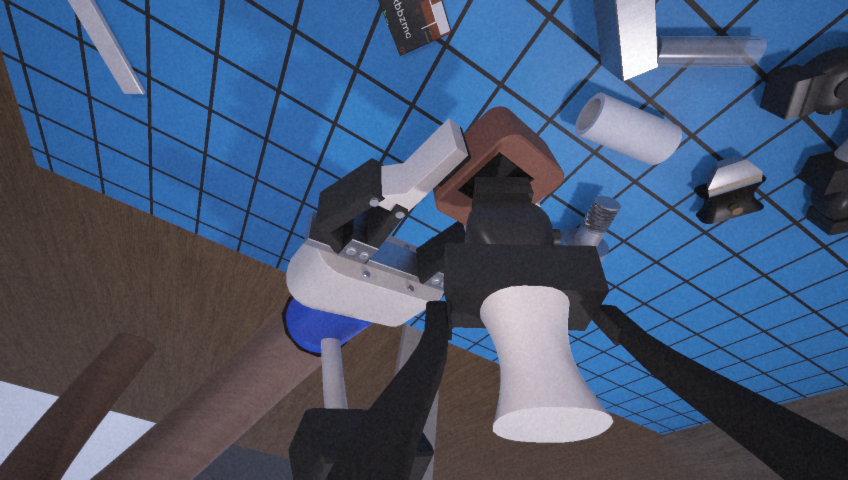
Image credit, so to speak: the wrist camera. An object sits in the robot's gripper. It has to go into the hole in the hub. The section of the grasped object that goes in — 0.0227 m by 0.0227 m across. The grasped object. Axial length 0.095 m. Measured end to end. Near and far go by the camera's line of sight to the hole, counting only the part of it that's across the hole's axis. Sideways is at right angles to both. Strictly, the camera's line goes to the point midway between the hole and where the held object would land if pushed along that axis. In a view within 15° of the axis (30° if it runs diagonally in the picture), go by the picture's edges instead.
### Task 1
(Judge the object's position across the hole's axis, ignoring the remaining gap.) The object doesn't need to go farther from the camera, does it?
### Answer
No, it doesn't.
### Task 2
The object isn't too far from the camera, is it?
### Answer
Yes, it is.
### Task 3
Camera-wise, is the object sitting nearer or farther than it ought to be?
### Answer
farther
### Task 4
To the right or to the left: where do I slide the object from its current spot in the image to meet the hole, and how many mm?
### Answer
To the right, 1.5 mm
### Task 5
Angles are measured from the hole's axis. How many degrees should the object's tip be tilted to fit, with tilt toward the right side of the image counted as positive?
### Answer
-4°
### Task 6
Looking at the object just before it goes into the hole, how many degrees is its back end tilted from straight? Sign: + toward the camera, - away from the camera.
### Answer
+11°
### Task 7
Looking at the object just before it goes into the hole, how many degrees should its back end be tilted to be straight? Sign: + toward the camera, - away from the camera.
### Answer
-11°
